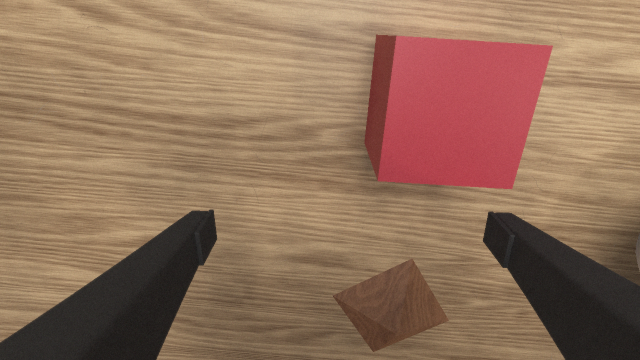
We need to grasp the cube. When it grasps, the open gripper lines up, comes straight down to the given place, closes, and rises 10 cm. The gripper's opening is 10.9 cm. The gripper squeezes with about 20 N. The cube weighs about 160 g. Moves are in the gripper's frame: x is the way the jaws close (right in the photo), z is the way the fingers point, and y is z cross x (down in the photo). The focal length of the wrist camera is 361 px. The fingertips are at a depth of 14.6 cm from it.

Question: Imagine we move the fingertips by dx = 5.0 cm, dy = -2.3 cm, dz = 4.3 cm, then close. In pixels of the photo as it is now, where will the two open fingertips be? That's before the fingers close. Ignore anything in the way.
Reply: (335, 140) and (559, 141)

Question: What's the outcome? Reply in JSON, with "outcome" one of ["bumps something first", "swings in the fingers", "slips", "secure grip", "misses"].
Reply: {"outcome": "secure grip"}

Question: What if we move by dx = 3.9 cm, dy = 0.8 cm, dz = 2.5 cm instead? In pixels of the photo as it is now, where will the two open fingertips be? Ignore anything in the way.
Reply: (314, 213) and (543, 214)

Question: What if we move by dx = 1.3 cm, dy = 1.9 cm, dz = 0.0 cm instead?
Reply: (252, 264) and (509, 266)
